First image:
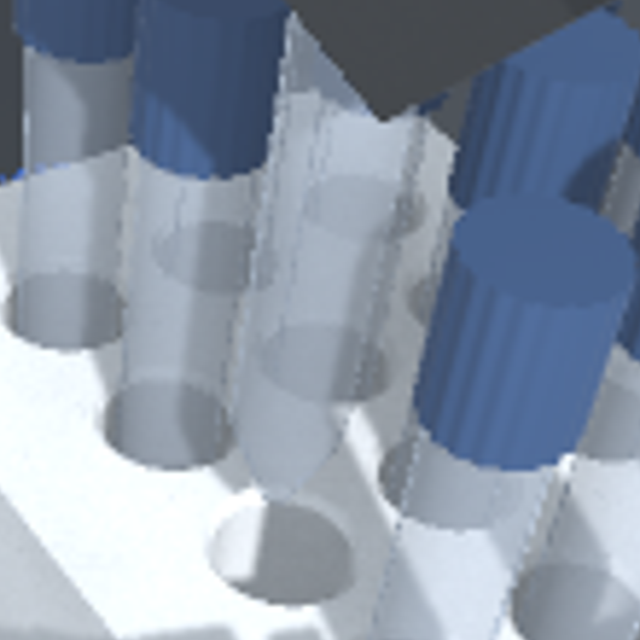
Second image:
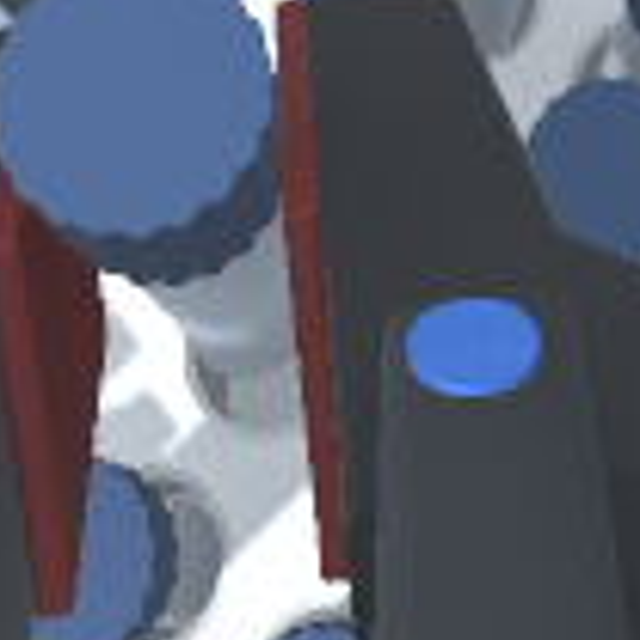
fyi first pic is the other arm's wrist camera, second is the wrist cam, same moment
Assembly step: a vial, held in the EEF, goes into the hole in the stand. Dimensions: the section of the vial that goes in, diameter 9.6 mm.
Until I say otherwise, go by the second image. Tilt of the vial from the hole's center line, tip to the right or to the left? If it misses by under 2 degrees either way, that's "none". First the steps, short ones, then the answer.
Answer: Tip at (255, 325)
50 mm back along its center line: (200, 220)
If it were straight, that would be at (200, 220)
The difference has a component of 0.0 px to the right
At about 17.32 px/mm, that's 0.0 / 17.32 = 0.0 mm
Its tail end leans asin(0.0 / 50) = 0° that way
Final answer: none
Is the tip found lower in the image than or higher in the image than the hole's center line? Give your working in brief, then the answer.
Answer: Tip at (255, 325), hole at (265, 351)
Gap along the axis ≈ 6.0 mm
Pushed straight in, it lands at (259, 333)
Its miss has a component of 18.1 px toward the top of the picture
Scale that way ≈ 12.42 px/mm
Offset = 18.1 / 12.42 = 1.5 mm
Final answer: Higher
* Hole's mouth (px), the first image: (283, 545)
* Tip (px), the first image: (274, 494)
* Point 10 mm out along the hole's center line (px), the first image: (299, 463)
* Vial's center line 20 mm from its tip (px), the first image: (307, 313)
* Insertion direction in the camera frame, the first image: [-0.07, 0.71, 0.70]
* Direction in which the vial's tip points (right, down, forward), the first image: [-0.07, 0.71, 0.70]
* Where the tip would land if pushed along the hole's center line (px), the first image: (266, 542)
